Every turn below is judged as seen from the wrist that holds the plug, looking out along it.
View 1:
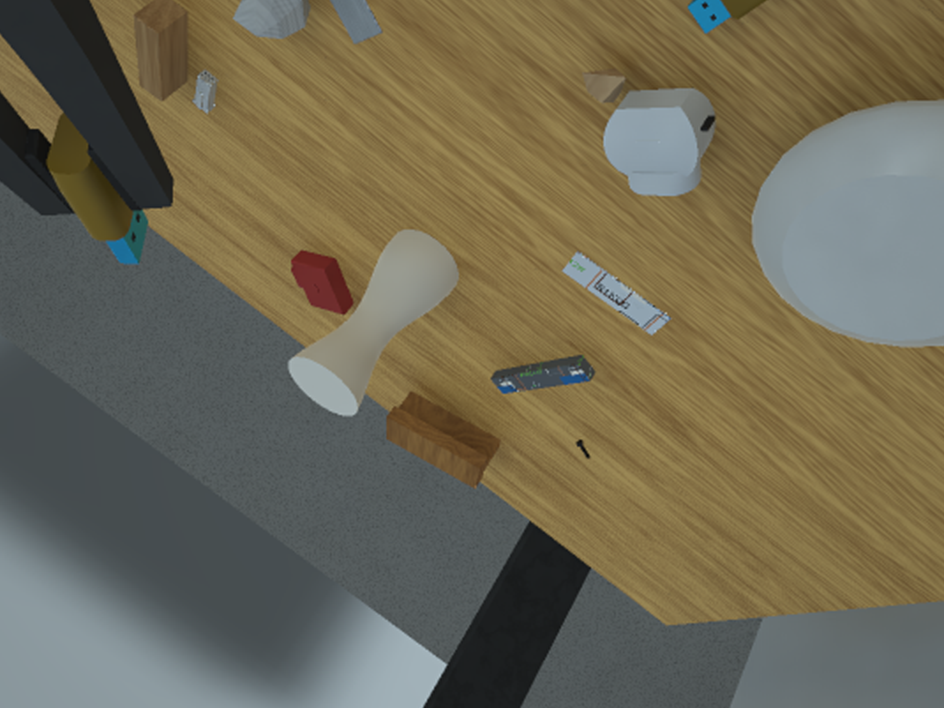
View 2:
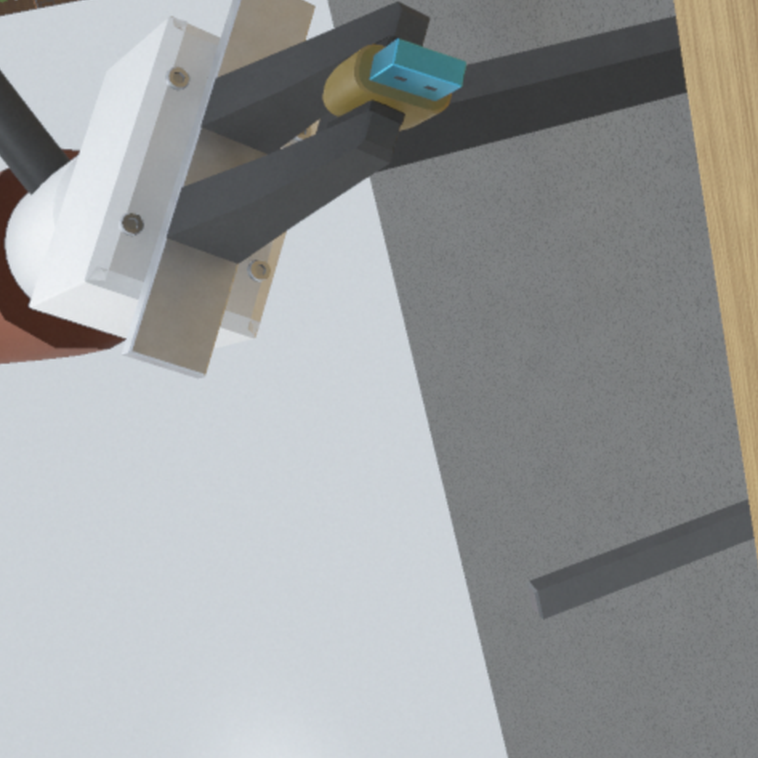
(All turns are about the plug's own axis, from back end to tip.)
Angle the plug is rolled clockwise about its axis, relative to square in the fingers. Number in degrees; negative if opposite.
+5
